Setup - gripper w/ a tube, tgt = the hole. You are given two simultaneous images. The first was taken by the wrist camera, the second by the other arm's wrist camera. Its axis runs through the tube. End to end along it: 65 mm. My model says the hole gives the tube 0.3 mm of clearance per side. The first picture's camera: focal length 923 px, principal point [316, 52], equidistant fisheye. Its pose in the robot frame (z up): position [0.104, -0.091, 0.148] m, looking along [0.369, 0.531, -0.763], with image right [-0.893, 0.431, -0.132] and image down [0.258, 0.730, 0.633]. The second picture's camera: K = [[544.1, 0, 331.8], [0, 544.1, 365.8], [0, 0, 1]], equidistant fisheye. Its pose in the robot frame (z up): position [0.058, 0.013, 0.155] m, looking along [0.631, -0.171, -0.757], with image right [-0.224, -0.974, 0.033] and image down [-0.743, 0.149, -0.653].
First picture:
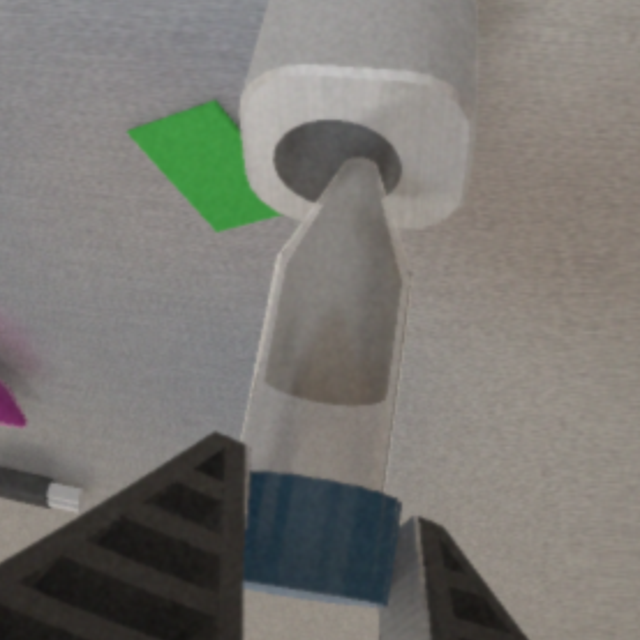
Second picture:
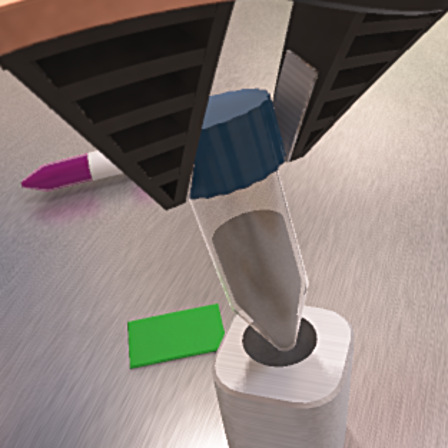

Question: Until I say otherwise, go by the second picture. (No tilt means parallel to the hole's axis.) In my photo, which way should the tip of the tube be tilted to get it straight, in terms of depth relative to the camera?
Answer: Away from the camera
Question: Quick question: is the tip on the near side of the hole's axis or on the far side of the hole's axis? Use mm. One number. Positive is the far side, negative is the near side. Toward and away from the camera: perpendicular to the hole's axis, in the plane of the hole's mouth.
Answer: -5
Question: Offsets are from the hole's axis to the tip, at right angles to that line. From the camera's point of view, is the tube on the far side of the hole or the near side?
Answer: The near side
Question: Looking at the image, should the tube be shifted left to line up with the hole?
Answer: Yes
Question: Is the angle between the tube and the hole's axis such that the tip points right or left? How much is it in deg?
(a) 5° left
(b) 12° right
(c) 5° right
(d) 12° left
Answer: b
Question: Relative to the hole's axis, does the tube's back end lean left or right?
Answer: Left
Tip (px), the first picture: [360, 165]
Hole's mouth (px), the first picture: [337, 166]
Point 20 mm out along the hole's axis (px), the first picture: [320, 265]
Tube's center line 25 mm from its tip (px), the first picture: [337, 315]
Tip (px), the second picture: [286, 344]
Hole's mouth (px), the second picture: [279, 338]
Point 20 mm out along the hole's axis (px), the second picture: [276, 282]
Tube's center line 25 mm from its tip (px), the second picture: [260, 267]
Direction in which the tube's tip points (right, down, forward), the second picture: [0.19, 0.70, 0.69]
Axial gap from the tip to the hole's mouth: 2 mm
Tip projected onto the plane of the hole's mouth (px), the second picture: [286, 350]
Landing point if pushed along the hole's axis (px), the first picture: [362, 154]
